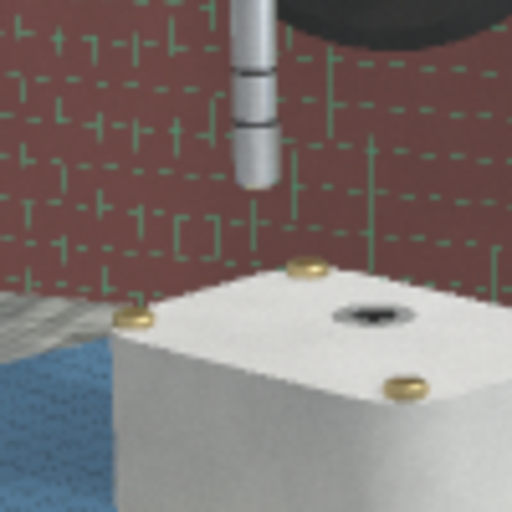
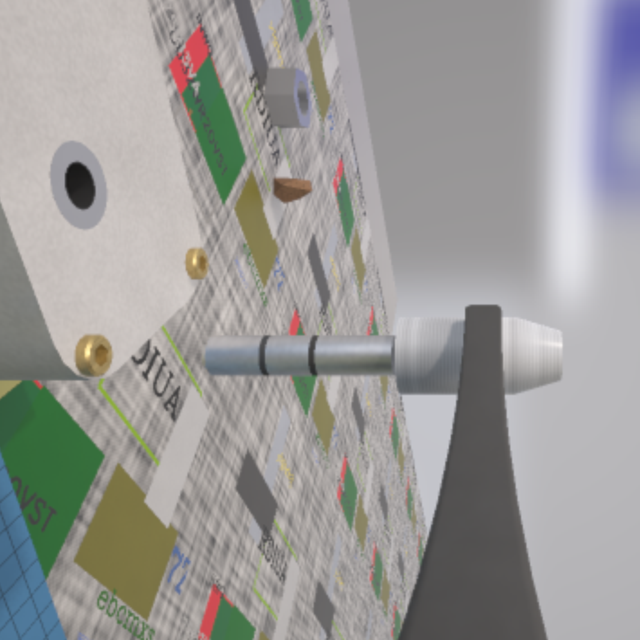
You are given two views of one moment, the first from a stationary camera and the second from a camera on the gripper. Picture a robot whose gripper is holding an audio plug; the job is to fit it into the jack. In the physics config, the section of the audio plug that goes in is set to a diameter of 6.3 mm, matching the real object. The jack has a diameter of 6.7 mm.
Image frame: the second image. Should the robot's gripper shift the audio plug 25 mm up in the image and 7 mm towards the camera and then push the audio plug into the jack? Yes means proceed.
Yes. It's already straight, so go ahead.
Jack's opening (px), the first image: (374, 315)
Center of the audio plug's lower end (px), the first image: (256, 185)
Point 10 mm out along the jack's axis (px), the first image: (374, 245)
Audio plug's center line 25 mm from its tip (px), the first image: (253, 11)
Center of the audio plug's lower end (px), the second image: (208, 355)
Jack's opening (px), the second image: (80, 185)
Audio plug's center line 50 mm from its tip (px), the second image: (529, 355)
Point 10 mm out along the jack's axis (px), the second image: (151, 185)
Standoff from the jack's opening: 14 mm
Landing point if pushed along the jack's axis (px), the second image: (119, 355)
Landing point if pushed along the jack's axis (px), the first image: (258, 279)
